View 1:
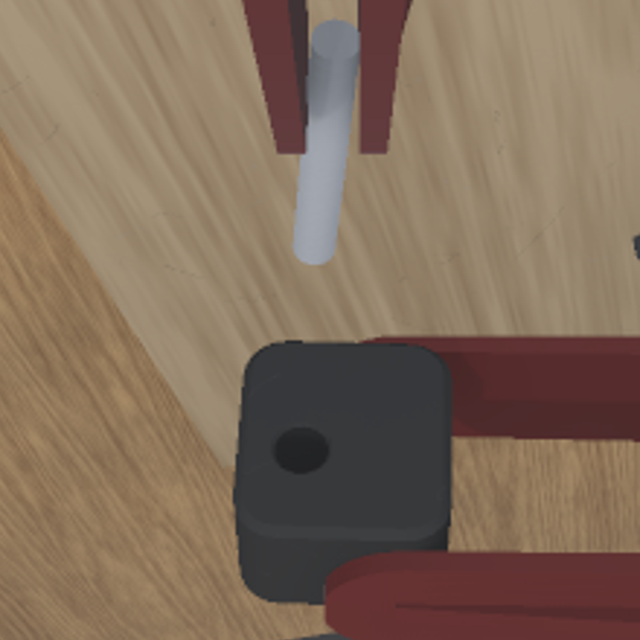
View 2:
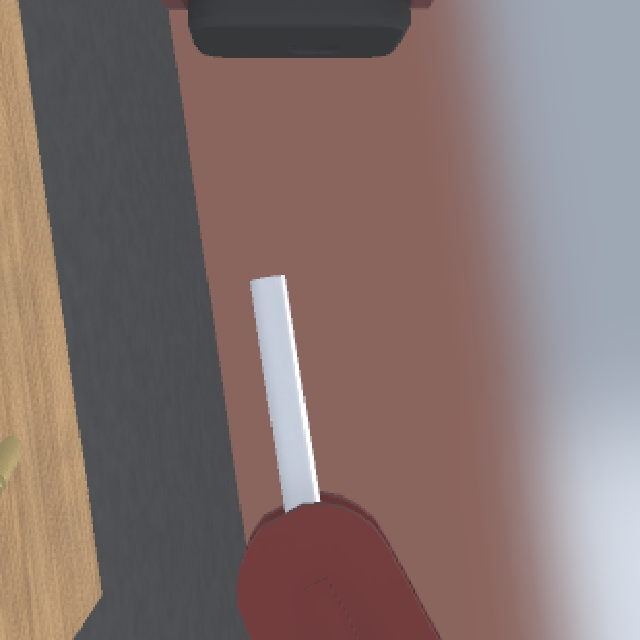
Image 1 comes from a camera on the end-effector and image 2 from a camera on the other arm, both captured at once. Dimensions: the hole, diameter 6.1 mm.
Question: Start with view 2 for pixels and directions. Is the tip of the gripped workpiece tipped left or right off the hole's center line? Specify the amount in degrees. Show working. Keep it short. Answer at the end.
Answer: Tip at [267, 278]
20 mm back along its center line: [293, 445]
If it were straight, that would be at [267, 447]
The difference has a component of 26.2 px right
At about 8.38 px/mm, that's 26.2 / 8.38 = 3.1 mm
Its back end leans asin(3.1 / 20) = 9° that way, so its tip points left
So: 9 degrees left
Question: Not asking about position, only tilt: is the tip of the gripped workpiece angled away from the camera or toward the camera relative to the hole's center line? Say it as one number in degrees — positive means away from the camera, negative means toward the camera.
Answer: 4
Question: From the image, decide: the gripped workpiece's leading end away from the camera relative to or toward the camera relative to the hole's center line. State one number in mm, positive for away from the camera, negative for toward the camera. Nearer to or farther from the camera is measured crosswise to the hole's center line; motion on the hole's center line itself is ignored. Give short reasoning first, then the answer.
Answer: View 2: tip at [267, 278], hole at [314, 49]
View 1: tip at [314, 246], hole at [301, 447]
Let g be the gap along the axis, d the offset away from view 2's camera, and s the offset to the right in view 2
s ≈ -5.9 mm
In view 2 it looks 28.0 mm out along the axis: 0.98 g + 0.17 d = 28.0
In view 1 it looks 2.1 mm across the axis (right is positive): -1.0 d - 0.07 s = 2.1
Solving: g = 28.9 mm, d = -1.7 mm
So: -1.7
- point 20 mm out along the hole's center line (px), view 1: [297, 343]
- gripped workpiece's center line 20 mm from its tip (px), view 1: [325, 139]
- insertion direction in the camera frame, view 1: [-0.01, 0.63, 0.78]
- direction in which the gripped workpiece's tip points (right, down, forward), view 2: [-0.16, -0.96, 0.23]
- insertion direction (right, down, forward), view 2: [-0.01, -0.99, 0.16]
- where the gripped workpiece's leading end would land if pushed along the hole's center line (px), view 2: [267, 47]
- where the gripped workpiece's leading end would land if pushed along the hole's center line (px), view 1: [317, 403]
